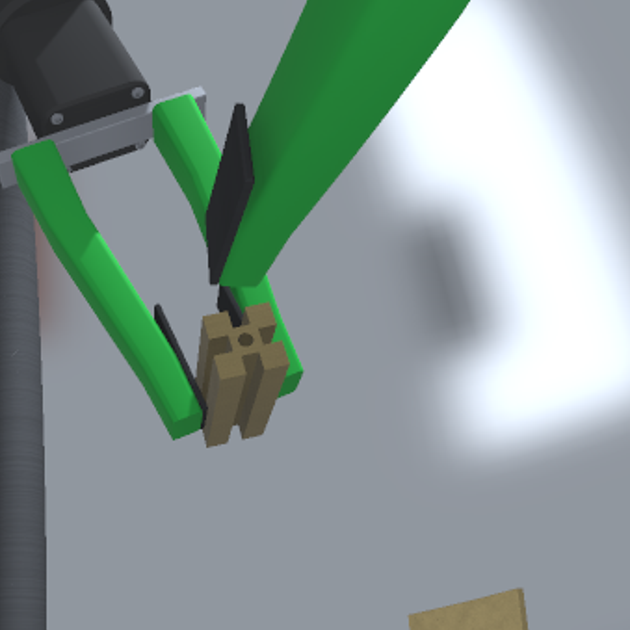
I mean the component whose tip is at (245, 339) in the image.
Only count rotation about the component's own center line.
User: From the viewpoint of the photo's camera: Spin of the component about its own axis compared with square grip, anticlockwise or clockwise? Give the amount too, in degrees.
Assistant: Clockwise, 10 degrees

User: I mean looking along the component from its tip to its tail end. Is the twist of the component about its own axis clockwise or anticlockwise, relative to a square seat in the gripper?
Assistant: Clockwise

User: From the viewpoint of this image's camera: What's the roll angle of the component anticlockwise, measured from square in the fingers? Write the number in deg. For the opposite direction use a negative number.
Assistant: -10

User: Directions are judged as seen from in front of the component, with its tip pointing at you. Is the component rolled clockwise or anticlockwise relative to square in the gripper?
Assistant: Clockwise
